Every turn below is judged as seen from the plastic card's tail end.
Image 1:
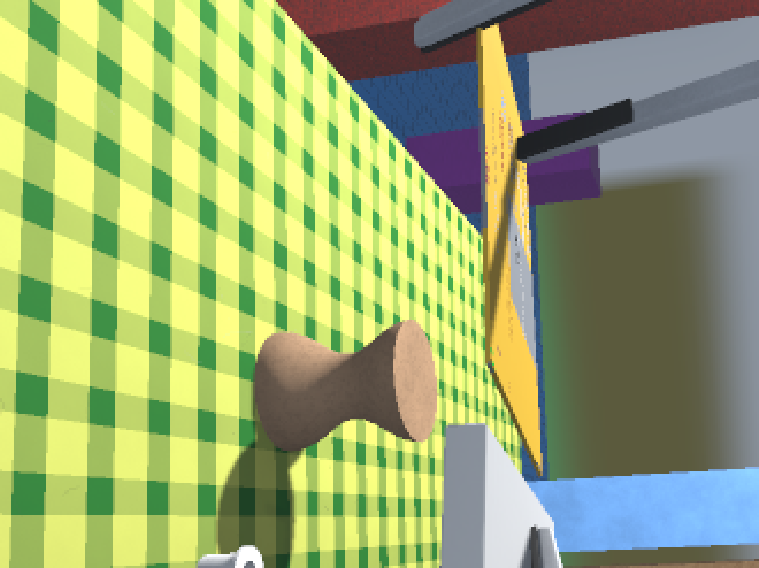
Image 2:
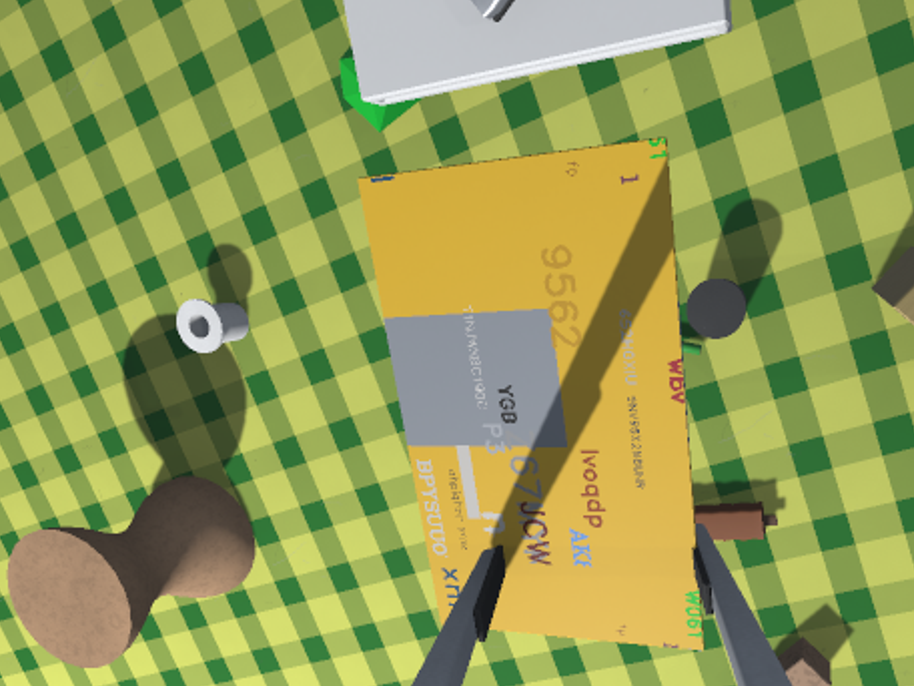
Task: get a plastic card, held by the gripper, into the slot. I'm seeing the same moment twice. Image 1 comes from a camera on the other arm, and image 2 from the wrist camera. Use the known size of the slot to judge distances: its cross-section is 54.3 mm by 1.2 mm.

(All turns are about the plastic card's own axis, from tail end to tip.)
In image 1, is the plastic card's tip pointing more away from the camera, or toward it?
toward

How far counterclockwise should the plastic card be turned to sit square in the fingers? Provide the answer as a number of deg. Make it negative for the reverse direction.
-20

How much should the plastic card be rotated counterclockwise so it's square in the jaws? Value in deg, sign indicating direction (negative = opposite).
-20
